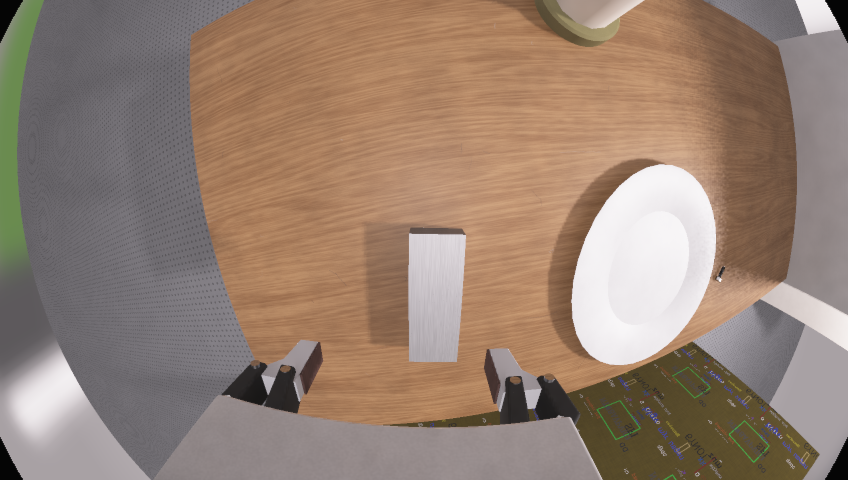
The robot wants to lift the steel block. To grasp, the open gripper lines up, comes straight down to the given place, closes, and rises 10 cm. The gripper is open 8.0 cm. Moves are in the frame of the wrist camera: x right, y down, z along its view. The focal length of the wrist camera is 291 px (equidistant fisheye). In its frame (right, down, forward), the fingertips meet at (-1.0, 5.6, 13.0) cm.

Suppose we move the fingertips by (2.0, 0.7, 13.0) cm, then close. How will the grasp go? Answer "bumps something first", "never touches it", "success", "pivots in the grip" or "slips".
success

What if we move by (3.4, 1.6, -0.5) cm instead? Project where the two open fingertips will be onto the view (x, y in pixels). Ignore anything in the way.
(389, 389) and (548, 384)

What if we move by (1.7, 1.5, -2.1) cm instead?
(347, 402) and (529, 403)

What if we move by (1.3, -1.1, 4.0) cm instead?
(363, 312) and (493, 315)

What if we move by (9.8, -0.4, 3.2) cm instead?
(505, 325) and (613, 318)

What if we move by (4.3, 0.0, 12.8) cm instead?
(416, 301) and (502, 301)

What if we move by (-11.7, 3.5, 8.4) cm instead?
(237, 340) and (316, 353)

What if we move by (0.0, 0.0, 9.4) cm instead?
(361, 308) and (461, 312)

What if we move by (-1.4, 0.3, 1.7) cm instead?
(308, 343) and (452, 352)
